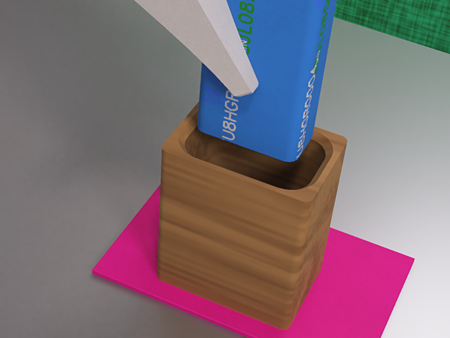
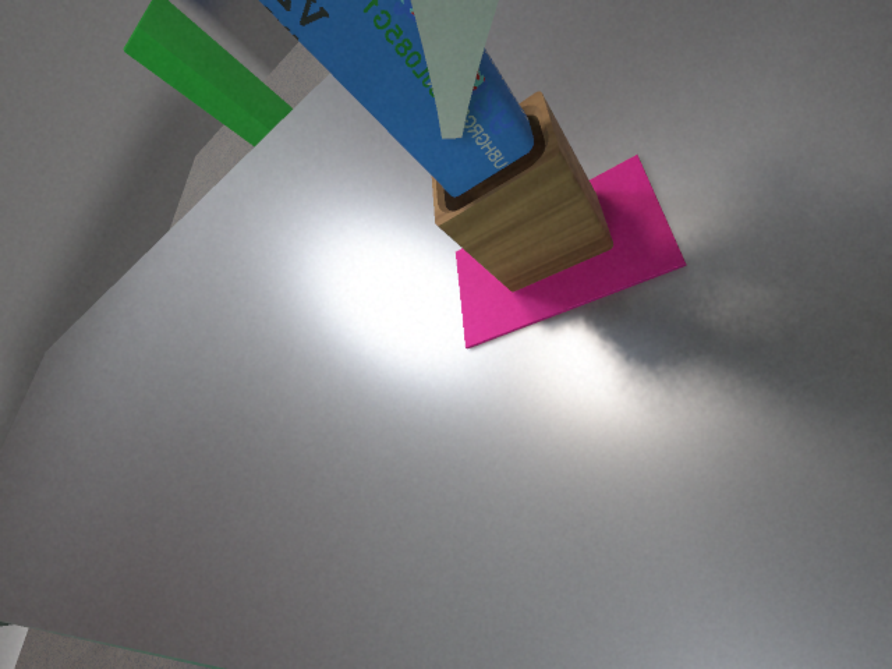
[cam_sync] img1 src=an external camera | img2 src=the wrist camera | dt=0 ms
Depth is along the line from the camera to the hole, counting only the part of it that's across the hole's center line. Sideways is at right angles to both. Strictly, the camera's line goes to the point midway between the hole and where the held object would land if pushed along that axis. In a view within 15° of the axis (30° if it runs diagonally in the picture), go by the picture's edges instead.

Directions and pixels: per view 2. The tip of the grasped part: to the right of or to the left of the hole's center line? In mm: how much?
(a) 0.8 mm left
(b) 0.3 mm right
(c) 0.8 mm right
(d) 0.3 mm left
c
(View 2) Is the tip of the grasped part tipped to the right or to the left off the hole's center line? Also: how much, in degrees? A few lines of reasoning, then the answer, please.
Tip at [488, 158]
50 mm back along its center line: [382, 24]
If it were straight, that would be at [383, 23]
The difference has a component of 0.7 px to the left
At about 4.4 px/mm, that's 0.7 / 4.4 = 0.2 mm
Its tail end leans asin(0.2 / 50) = 0° that way
Answer: 0°
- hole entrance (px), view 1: [255, 143]
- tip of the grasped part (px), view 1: [254, 131]
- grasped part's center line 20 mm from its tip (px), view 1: [261, 76]
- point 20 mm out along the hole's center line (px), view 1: [262, 89]
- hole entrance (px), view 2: [486, 160]
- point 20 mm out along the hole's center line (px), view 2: [452, 117]
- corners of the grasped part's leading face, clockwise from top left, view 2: [449, 166], [525, 115], [534, 148], [453, 199]
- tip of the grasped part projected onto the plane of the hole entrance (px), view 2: [491, 162]
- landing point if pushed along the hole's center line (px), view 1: [254, 136]
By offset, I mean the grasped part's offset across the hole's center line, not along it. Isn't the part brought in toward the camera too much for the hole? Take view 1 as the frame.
No
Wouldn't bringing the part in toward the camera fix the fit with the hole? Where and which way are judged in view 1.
Yes
